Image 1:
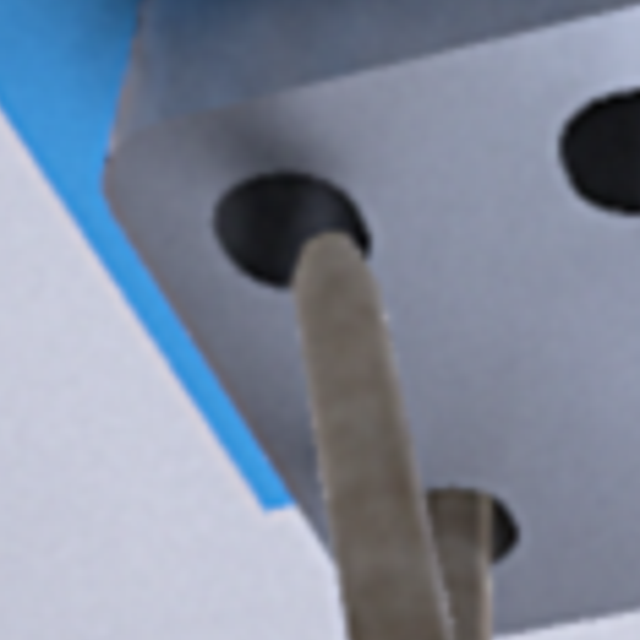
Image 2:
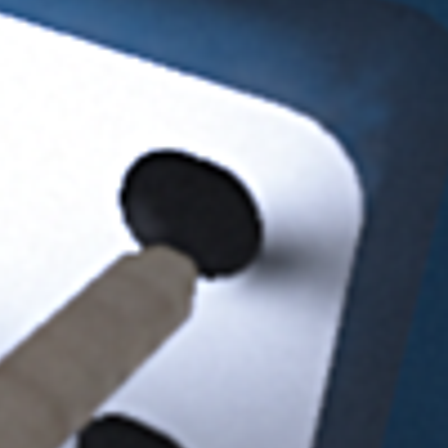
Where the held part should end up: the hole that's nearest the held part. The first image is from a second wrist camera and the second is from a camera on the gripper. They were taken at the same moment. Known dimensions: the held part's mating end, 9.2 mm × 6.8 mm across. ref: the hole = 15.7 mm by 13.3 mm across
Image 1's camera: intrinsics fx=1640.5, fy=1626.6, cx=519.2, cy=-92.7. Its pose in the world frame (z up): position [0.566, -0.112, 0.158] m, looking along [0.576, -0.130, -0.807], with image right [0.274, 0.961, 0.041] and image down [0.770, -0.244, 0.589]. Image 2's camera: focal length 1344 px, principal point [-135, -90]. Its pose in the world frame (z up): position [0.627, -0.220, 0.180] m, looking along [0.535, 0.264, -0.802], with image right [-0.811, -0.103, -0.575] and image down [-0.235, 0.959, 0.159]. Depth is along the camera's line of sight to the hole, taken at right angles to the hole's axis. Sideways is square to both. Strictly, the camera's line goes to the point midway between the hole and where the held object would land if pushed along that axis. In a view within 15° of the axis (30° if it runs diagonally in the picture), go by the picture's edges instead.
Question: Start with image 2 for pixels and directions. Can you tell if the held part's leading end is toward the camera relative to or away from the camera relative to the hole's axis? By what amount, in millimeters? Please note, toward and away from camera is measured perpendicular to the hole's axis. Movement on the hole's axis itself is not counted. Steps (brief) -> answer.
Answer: Image 2: leading end at [172, 268], hole at [188, 213]
Image 1: leading end at [330, 253], hole at [292, 233]
Let g be the gap along the axis, d the offset away from image 2's camera, and s the offset downward in image 2
s ≈ 2.9 mm
In image 2 it looks 4.8 mm out along the axis: 0.51 g + 0.86 d - 0.02 s = 4.8
In image 1 it looks 1.5 mm out along the axis: 0.74 g + 0.08 d - 0.67 s = 1.5
Solving: g = 4.3 mm, d = 3.1 mm
=> 3.1 mm away
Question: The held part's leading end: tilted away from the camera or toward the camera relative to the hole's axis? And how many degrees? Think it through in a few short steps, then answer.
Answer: If it were straight, the held part would be seen about 33° from end-on
It's seen about 44° from end-on
Its back end leans 44 - 33 = 11° away from the camera, so its leading end points toward the camera
=> 11 deg toward
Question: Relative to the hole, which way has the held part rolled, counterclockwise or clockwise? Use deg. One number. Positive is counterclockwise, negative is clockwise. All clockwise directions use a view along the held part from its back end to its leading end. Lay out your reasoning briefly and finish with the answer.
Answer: Across its leading end, its midline runs from [148, 257] to [197, 280]
Matched to the hole, that would run from [148, 257] to [197, 280]
So it's rolled about 0°
=> 0
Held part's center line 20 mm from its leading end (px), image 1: [367, 455]
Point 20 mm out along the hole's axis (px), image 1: [274, 422]
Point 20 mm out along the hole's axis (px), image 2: [102, 289]
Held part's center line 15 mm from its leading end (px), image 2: [89, 346]
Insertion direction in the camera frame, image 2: [0.58, -0.16, 0.80]
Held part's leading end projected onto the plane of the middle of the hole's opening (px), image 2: [189, 253]
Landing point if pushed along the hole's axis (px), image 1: [333, 216]
